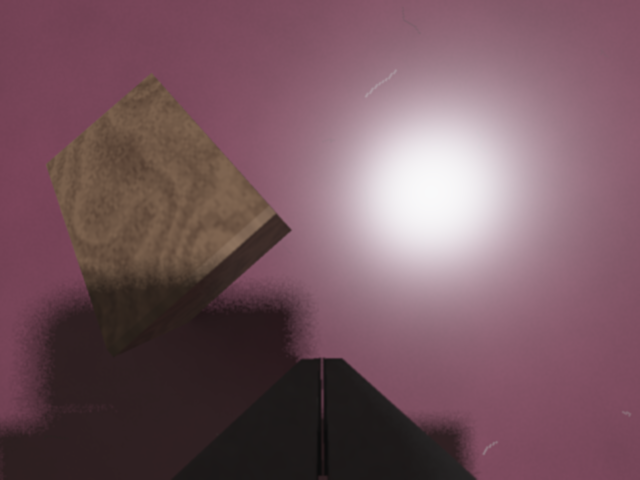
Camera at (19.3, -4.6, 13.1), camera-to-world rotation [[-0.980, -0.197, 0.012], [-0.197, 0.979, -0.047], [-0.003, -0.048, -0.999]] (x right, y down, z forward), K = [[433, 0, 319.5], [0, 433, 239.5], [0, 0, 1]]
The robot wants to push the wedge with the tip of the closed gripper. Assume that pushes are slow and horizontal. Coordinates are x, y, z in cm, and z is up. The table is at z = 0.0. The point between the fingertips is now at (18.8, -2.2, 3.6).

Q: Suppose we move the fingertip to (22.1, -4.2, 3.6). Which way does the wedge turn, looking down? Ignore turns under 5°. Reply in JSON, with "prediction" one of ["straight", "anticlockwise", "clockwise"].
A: {"prediction": "straight"}

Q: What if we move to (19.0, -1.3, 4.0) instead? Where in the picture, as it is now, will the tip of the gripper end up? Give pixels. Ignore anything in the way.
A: (303, 420)

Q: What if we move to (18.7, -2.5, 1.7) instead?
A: (327, 343)
